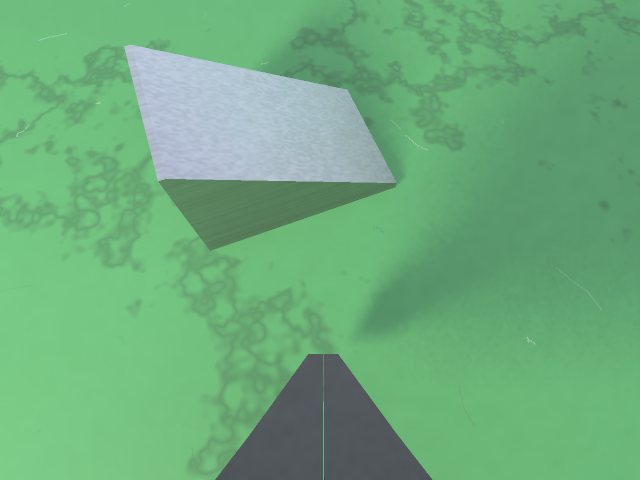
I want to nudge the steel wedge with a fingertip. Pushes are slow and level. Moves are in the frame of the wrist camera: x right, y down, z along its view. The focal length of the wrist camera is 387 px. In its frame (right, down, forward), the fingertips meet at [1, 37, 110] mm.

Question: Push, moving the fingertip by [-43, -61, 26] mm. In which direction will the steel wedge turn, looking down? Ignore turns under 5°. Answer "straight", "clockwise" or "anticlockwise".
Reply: clockwise

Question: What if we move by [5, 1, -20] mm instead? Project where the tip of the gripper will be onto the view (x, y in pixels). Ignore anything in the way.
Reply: [344, 401]
